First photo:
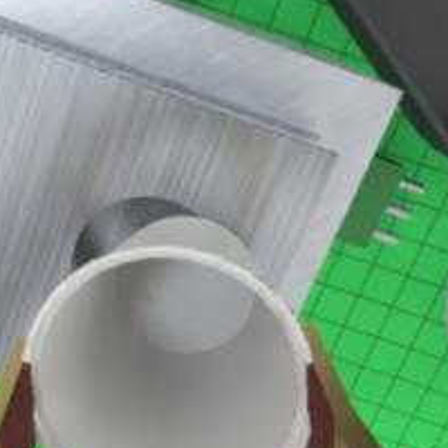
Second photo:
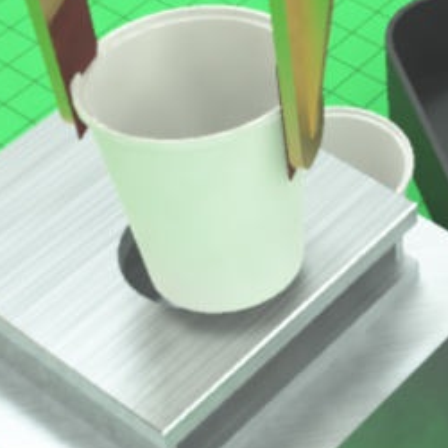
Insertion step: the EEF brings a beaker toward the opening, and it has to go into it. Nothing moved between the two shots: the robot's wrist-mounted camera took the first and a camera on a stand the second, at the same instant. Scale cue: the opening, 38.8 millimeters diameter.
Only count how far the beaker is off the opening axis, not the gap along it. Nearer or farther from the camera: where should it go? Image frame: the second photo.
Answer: farther
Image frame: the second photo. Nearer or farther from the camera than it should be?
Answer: nearer
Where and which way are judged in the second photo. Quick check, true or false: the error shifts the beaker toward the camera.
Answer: True
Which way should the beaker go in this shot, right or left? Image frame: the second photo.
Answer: It should go left.
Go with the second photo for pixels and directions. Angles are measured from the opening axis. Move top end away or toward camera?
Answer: toward
